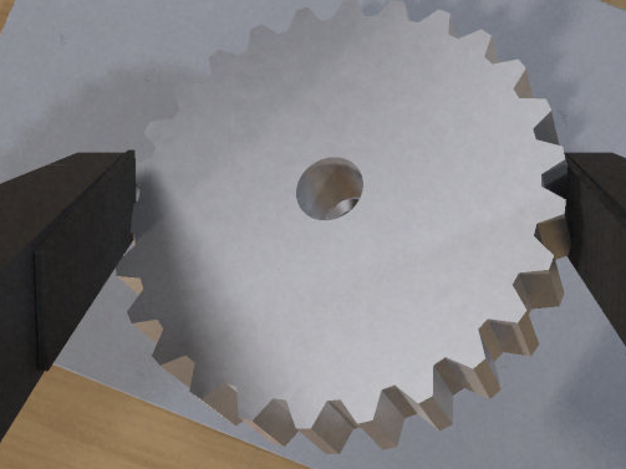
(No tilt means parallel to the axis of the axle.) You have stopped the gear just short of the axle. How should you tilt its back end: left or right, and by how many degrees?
Right, 15°
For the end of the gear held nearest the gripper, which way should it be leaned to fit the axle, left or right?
right
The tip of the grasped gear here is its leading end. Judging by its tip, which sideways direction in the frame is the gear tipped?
Right
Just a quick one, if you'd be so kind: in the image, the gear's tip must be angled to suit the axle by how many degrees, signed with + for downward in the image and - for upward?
-25°
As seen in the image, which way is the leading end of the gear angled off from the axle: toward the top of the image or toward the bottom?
bottom
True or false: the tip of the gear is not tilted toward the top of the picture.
True
